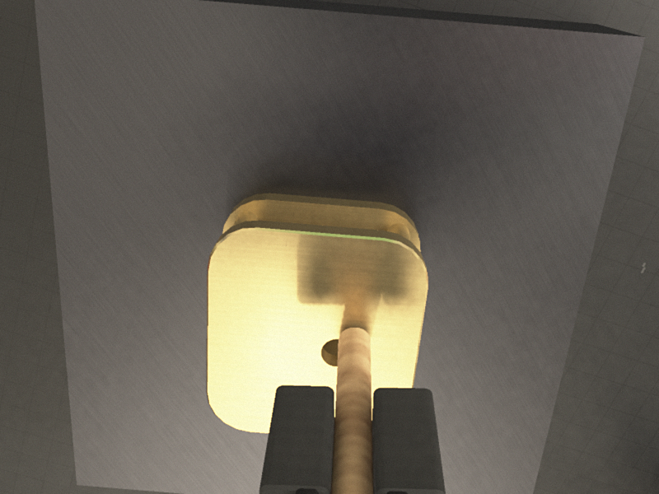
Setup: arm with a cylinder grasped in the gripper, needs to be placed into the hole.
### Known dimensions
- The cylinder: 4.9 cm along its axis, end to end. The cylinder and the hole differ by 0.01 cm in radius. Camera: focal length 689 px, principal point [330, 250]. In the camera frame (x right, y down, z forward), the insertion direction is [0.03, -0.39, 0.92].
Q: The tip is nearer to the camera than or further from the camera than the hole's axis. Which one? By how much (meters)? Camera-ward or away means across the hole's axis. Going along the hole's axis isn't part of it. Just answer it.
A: 0.0038 m nearer
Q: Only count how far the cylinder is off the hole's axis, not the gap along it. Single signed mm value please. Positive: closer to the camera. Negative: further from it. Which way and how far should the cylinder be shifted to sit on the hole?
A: -3.8
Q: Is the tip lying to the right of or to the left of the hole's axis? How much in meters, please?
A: 0.0036 m right
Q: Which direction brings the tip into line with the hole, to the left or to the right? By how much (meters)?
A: 0.0036 m left
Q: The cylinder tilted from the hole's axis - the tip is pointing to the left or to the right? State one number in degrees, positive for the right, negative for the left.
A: 1
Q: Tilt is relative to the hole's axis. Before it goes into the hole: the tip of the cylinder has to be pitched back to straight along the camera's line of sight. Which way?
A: Away from the lens
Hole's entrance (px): [337, 353]
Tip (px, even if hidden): [354, 338]
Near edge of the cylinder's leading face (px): [354, 328]
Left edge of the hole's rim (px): [320, 352]
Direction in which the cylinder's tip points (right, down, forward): [0.04, -0.49, 0.87]
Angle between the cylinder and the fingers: 0 degrees
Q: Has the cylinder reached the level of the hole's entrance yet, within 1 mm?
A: Yes
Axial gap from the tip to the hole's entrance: 0.0004 m
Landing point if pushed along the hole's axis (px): [354, 337]
